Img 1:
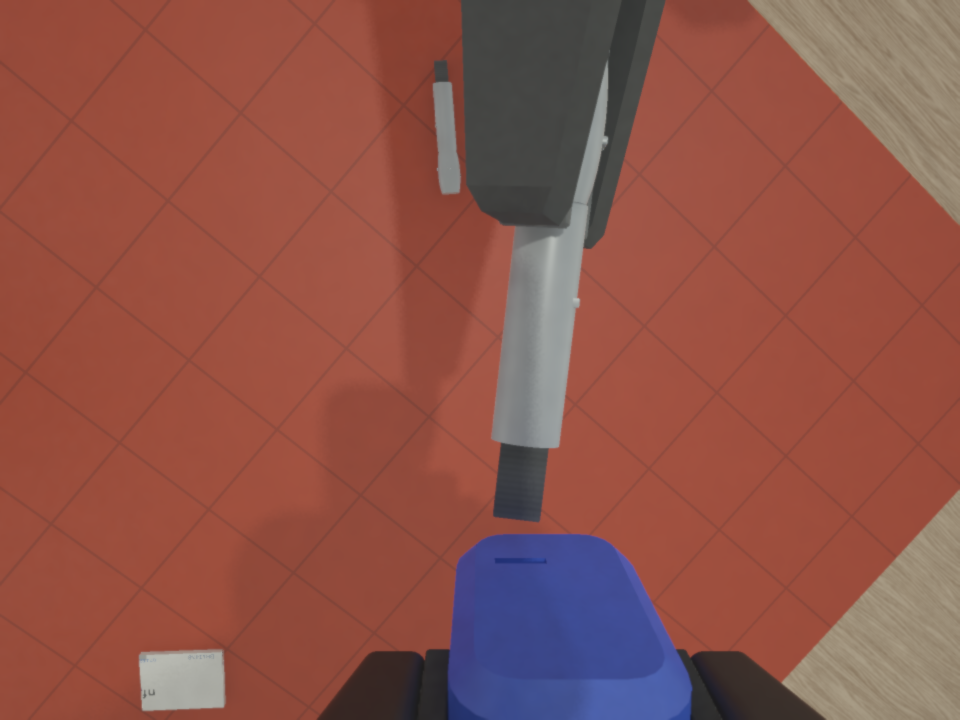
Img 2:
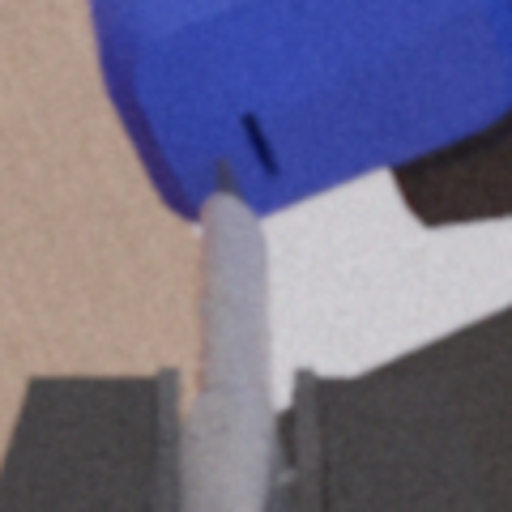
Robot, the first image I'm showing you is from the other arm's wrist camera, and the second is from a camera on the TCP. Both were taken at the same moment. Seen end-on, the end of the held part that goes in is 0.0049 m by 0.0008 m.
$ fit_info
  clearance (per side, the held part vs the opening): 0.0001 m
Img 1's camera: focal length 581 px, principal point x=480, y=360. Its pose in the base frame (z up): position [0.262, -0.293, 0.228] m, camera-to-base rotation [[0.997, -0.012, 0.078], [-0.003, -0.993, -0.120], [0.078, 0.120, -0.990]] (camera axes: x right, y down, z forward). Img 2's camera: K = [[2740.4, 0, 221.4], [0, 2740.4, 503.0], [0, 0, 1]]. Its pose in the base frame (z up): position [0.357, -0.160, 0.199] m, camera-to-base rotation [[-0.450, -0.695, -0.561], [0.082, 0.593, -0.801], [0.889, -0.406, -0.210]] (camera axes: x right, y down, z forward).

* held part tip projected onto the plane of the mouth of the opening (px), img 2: x=228, y=163
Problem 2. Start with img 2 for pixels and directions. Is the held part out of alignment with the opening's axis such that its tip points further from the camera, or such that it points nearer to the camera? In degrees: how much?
5 deg further
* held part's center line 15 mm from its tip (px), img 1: x=532, y=375
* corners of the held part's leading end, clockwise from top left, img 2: x=215, y=157, x=227, y=154, x=252, y=218, x=241, y=222
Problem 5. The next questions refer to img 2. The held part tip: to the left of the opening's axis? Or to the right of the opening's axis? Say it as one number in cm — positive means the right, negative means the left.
-0.23
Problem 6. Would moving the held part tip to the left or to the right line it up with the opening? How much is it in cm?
0.23 cm right
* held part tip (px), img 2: x=234, y=188
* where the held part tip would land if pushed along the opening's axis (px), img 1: x=515, y=549
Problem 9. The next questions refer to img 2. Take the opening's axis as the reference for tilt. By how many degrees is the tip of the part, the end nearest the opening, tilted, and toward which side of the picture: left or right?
6° to the right
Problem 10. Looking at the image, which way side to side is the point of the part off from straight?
Right
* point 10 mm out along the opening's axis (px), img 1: x=521, y=465
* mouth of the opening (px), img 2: x=259, y=145
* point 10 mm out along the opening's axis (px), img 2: x=279, y=219
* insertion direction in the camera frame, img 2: [-0.12, -0.58, 0.81]
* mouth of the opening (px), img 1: x=520, y=560
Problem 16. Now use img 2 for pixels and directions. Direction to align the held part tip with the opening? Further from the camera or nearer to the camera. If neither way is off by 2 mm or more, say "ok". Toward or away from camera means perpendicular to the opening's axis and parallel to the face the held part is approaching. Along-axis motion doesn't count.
ok
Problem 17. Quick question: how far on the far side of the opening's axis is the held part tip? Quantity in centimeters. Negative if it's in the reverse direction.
0.07
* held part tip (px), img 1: x=516, y=518
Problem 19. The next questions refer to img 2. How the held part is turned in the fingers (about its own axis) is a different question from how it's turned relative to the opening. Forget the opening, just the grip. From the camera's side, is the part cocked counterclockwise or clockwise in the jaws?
counterclockwise
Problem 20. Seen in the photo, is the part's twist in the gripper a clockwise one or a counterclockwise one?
It's a counterclockwise twist.
